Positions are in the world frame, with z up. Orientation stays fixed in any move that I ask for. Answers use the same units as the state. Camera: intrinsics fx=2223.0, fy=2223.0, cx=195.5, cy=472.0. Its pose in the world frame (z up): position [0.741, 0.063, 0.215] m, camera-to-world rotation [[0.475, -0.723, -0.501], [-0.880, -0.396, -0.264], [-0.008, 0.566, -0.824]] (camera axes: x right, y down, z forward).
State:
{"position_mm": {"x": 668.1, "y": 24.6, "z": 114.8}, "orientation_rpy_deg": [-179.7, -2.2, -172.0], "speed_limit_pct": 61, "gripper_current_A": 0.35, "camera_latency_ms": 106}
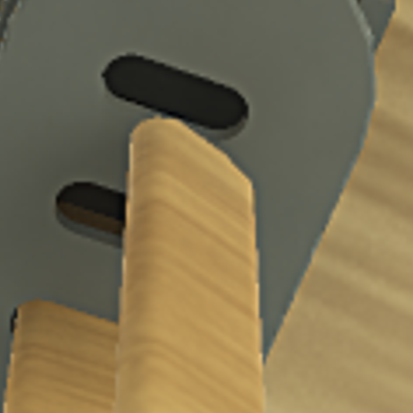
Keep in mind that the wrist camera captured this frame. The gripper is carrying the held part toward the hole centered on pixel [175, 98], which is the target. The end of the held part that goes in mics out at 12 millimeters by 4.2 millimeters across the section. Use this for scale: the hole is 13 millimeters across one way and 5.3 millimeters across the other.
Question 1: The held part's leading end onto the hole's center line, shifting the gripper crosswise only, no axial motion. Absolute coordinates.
{"x": 671.3, "y": 28.0, "z": 114.8}
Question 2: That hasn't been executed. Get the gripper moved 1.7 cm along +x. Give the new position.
{"x": 685.1, "y": 24.6, "z": 114.8}
